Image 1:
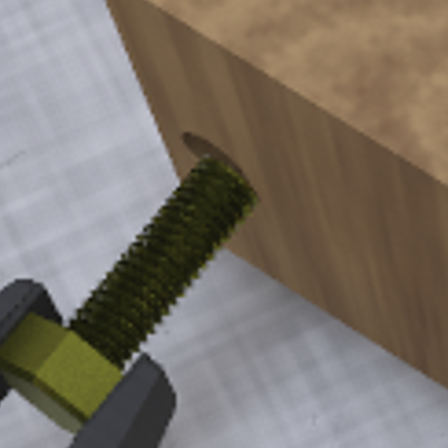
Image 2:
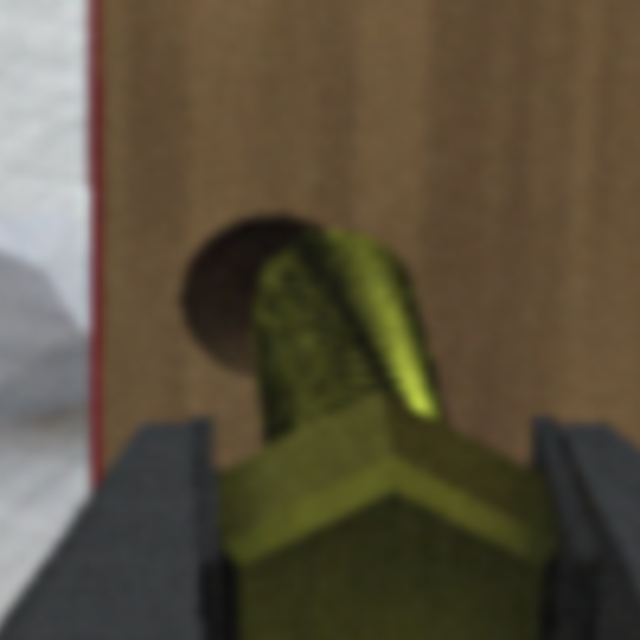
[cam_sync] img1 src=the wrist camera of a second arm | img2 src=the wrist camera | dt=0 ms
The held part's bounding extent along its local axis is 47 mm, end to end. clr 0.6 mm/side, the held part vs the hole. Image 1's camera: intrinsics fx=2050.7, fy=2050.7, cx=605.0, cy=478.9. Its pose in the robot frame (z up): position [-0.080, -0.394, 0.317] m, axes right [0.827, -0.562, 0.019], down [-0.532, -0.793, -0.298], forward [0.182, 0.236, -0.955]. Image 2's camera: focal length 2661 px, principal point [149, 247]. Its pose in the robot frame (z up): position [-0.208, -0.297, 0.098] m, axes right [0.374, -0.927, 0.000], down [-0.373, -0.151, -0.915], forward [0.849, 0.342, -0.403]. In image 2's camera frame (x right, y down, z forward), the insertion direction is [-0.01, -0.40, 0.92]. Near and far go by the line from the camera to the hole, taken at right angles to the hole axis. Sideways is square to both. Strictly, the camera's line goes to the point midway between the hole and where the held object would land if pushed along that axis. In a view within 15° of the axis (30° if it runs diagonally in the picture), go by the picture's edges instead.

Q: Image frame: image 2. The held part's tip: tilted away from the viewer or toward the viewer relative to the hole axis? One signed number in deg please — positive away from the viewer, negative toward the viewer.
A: +1.5
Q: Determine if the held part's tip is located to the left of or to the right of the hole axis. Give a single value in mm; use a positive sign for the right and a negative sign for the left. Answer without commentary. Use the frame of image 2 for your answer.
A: +4.3
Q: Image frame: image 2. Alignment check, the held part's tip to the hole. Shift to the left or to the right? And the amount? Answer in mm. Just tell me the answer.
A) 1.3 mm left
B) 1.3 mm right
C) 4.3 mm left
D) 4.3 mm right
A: C
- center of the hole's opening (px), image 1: [215, 160]
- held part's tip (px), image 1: [231, 180]
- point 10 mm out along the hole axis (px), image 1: [177, 207]
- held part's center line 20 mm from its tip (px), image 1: [153, 274]
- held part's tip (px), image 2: [333, 303]
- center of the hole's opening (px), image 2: [271, 298]
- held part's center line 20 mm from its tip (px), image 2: [353, 427]
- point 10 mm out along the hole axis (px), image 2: [278, 359]
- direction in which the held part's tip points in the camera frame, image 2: [0.00, -0.38, 0.93]
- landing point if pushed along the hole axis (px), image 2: [332, 293]
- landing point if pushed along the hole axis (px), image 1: [237, 173]
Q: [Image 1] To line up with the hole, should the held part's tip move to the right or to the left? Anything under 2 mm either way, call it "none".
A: left
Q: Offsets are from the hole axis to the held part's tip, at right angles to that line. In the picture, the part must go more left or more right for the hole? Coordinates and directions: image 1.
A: More left
